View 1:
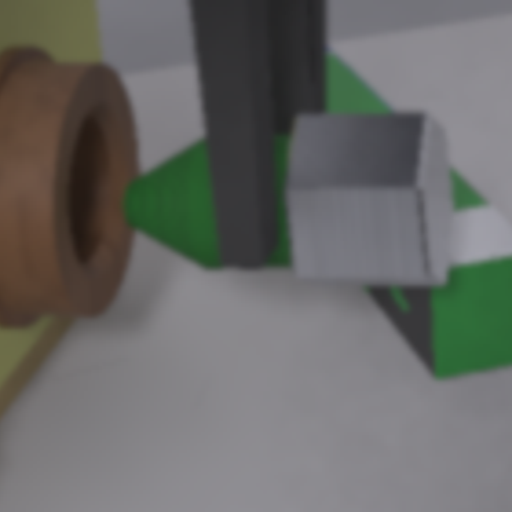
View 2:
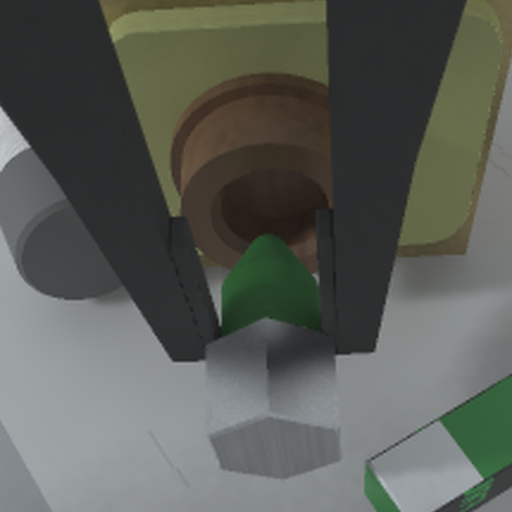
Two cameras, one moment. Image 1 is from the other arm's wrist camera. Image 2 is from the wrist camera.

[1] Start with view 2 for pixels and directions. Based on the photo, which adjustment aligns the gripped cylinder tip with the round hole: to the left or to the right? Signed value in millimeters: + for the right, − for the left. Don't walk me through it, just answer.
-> 1

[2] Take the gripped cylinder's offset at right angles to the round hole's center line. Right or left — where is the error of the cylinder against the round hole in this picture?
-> Left

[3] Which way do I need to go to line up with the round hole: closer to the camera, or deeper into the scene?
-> Closer to the camera.

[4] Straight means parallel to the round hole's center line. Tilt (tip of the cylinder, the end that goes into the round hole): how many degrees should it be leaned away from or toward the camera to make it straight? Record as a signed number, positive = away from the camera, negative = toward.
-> -2.9°

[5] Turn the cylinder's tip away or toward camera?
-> toward
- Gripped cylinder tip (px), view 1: (130, 204)
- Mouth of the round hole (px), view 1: (98, 190)
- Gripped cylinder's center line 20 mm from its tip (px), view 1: (280, 202)
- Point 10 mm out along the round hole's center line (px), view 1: (171, 193)
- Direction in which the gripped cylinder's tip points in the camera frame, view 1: [-0.96, 0.03, 0.27]
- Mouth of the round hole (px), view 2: (275, 219)
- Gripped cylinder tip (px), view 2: (268, 246)
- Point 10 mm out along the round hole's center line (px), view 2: (276, 267)
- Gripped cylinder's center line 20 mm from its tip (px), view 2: (272, 342)
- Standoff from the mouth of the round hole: 5 mm
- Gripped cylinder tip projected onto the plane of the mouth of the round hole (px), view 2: (268, 224)
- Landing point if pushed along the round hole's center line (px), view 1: (96, 203)
